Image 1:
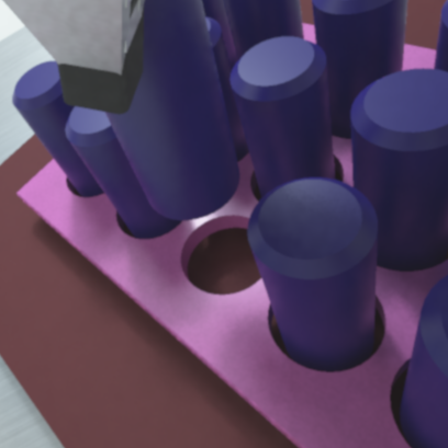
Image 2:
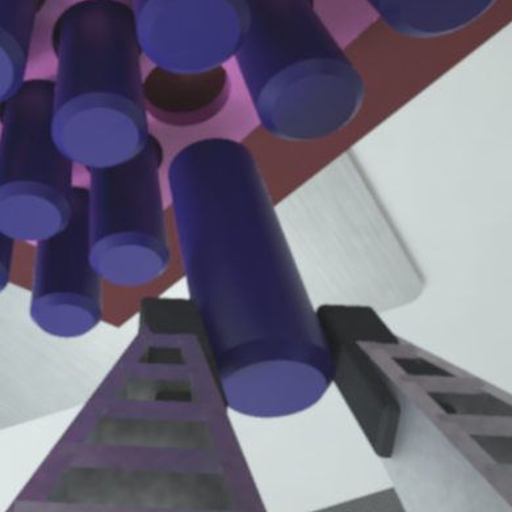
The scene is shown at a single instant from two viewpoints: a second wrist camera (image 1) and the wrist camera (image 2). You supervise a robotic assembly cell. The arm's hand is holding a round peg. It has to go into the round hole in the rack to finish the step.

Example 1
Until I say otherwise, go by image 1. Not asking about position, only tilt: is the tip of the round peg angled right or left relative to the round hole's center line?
Left
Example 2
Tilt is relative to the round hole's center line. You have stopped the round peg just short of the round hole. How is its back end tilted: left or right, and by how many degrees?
Right, 3°
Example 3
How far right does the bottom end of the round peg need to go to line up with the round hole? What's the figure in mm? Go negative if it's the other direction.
+1
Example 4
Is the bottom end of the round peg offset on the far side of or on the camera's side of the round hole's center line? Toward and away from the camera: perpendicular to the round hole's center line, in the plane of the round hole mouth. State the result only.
Camera's side
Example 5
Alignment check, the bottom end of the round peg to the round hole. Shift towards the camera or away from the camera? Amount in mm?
1 mm away
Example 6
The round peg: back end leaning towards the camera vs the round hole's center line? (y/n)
Yes
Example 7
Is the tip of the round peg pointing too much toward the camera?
No
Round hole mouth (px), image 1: (225, 252)
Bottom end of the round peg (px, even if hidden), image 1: (194, 187)
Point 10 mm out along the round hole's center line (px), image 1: (215, 230)
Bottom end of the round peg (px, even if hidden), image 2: (210, 166)
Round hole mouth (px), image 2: (185, 92)
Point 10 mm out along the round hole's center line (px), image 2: (191, 116)
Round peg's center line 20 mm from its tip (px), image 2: (229, 237)
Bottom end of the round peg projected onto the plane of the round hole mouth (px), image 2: (191, 91)
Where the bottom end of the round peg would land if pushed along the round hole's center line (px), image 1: (225, 257)
